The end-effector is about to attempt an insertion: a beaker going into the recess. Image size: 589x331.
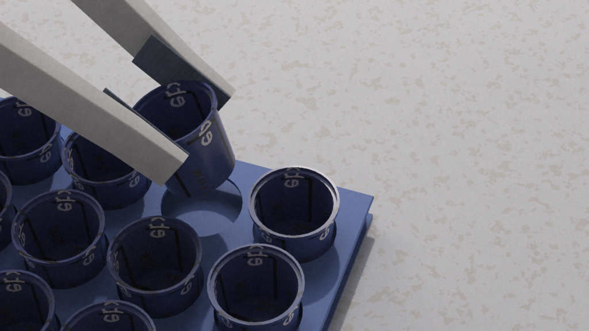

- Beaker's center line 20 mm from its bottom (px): [182, 135]
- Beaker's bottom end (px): [199, 169]

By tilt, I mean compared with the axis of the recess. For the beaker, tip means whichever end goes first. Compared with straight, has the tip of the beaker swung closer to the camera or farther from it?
closer

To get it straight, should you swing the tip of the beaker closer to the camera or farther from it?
farther
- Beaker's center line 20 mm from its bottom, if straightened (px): [195, 137]
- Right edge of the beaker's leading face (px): [235, 157]
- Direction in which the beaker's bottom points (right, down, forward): [0.29, 0.68, 0.67]
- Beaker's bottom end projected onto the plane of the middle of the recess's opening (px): [205, 207]
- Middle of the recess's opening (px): [201, 203]

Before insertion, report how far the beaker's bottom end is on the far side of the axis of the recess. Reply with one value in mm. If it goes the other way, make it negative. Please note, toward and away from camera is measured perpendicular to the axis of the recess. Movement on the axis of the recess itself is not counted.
-3
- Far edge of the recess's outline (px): [197, 172]
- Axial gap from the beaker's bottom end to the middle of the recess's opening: 26 mm
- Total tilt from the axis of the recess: 17°
